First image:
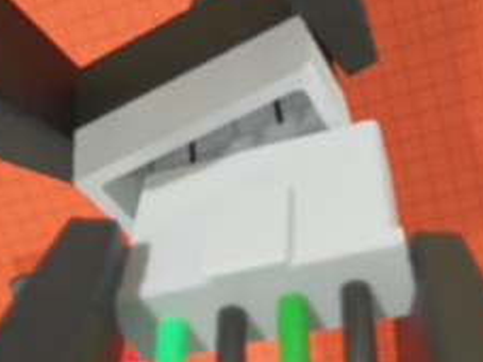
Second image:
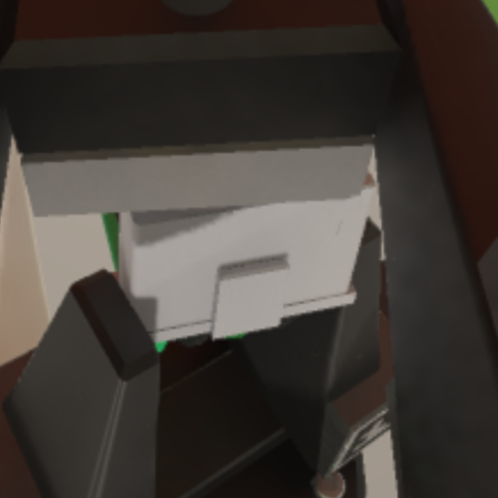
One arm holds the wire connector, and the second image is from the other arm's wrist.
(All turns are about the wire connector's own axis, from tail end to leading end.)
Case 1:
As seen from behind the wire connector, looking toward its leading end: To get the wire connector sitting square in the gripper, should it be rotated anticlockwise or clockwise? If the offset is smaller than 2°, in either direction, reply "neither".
clockwise
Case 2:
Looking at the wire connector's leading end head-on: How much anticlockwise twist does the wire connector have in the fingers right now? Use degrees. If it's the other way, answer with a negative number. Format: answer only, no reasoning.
-19
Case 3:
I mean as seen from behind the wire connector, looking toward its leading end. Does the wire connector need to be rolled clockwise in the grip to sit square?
yes
